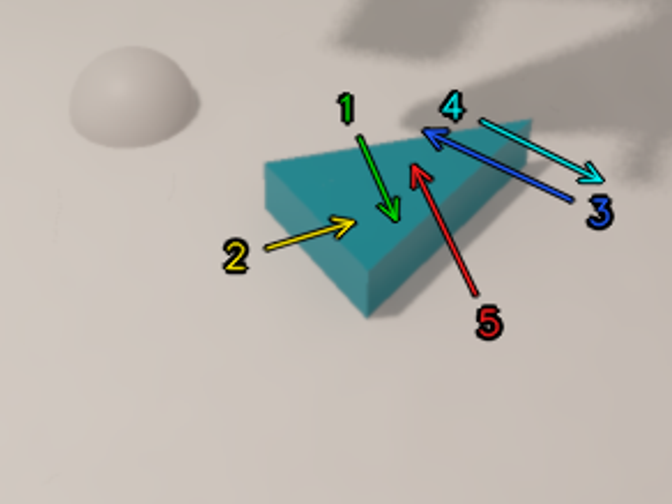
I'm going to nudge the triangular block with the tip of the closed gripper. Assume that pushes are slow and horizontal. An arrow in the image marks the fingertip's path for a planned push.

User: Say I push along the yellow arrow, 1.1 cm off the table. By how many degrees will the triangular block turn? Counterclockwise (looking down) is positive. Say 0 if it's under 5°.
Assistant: 0
